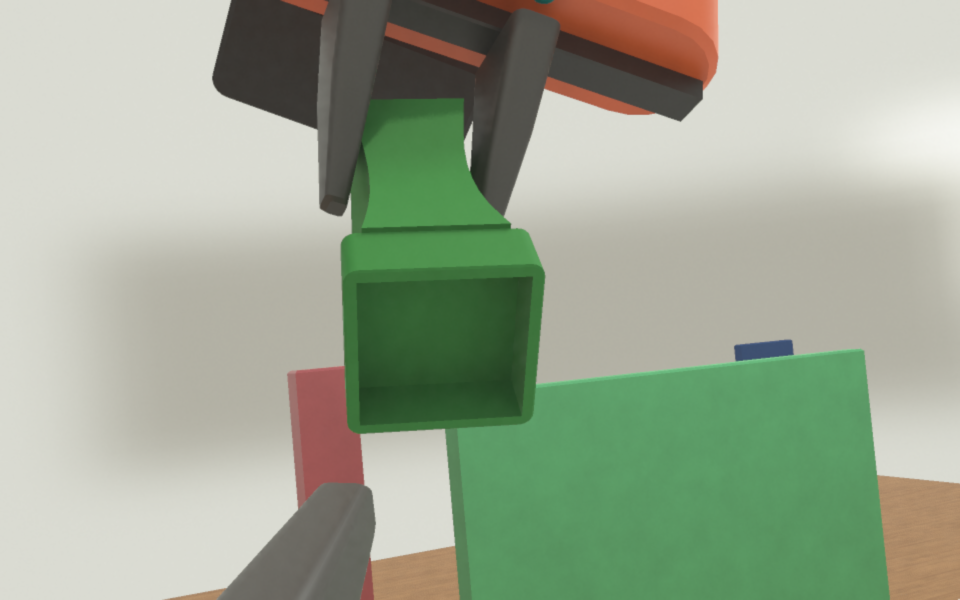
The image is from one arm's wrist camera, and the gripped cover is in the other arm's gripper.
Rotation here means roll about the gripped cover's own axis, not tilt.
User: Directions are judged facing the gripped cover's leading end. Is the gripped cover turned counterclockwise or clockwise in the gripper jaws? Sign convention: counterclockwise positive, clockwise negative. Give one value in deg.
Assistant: +19

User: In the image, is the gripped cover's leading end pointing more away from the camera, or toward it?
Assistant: Toward

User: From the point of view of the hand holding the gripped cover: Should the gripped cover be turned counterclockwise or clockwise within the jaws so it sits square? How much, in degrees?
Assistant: Counterclockwise, 19°

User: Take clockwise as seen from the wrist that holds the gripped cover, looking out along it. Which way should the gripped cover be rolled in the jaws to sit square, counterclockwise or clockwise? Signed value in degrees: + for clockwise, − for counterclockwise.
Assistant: -19

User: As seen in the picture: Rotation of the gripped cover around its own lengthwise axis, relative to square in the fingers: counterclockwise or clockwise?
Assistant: Counterclockwise
